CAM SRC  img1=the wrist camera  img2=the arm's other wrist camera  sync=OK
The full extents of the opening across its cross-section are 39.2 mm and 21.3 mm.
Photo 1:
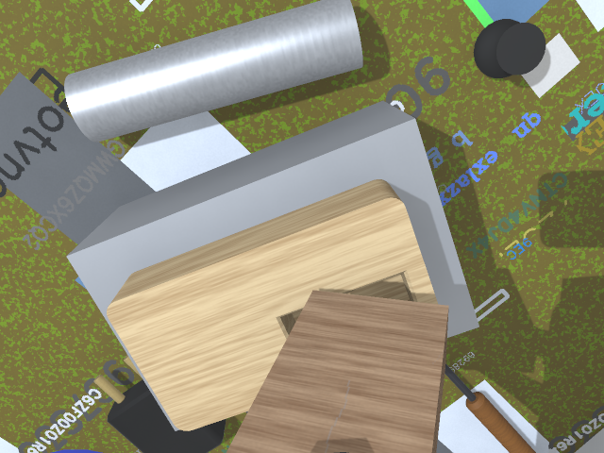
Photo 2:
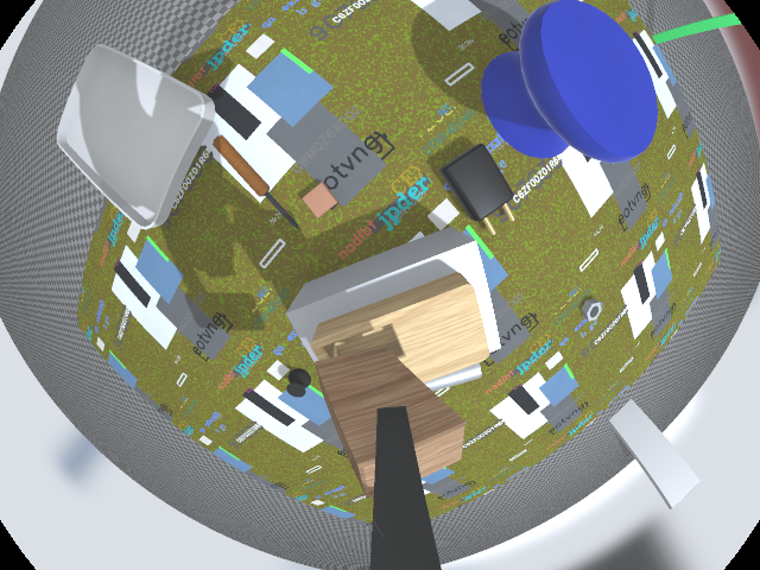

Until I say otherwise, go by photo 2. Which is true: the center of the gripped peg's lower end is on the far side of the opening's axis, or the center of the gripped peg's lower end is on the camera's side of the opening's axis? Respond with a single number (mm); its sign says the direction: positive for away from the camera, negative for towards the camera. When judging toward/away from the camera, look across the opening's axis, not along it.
+6
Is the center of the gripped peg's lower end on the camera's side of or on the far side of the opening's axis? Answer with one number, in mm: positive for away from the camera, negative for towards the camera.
+6
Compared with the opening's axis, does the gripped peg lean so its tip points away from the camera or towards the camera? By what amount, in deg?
away, 11 degrees
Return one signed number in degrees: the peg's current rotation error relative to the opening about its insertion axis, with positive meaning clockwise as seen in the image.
17
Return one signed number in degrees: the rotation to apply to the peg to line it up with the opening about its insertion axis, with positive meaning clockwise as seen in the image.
-17
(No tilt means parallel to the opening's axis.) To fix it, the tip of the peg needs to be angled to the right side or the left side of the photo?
It needs to be angled to the right side.
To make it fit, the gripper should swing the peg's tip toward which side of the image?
Right
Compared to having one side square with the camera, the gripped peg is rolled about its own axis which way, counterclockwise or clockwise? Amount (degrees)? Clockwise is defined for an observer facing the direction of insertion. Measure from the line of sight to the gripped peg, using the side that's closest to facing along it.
clockwise, 20 degrees
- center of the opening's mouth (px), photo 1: (353, 325)
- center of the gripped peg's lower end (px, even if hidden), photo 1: (379, 323)
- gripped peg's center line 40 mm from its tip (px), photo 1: (344, 438)
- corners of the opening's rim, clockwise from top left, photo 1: (280, 318), (404, 274), (425, 332), (306, 373)
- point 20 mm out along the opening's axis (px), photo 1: (362, 366)
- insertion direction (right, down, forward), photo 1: [-0.03, -0.35, 0.94]
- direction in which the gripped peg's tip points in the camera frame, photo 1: [0.32, -0.46, 0.83]
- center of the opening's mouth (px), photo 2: (363, 352)
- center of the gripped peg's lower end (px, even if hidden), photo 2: (352, 368)
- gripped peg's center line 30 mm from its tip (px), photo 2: (371, 398)
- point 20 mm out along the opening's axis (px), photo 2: (362, 375)
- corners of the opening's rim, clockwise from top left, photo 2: (323, 348), (390, 324), (404, 355), (340, 376)
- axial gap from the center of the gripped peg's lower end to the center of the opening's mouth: 7 mm
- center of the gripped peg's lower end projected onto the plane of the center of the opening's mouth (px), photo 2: (352, 360)
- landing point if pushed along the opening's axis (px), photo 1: (375, 309)
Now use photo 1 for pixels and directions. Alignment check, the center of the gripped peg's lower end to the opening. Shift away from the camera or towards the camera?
away
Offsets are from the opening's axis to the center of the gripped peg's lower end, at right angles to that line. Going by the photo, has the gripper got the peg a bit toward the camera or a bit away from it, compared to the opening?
A bit toward the camera, 3 mm.
